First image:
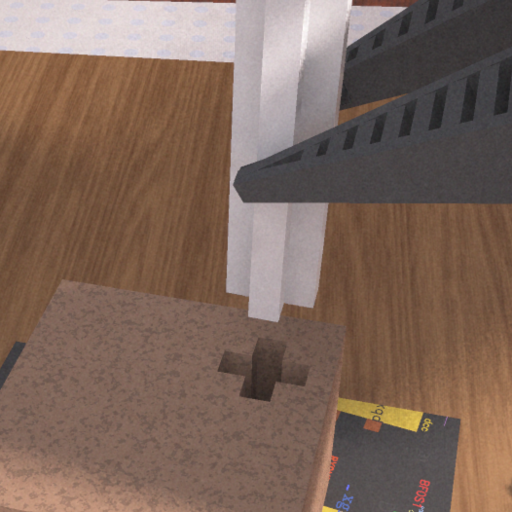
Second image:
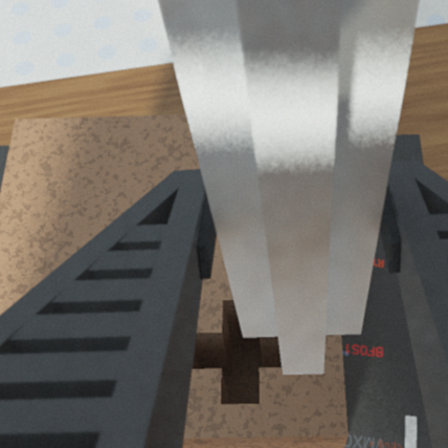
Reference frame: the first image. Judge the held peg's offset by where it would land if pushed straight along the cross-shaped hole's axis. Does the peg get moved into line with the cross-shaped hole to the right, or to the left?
left

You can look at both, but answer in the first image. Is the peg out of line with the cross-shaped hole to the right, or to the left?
right

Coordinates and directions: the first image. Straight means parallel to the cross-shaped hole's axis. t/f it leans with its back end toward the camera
true

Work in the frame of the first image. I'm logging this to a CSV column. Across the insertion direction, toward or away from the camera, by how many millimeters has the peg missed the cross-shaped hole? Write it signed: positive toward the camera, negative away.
-10
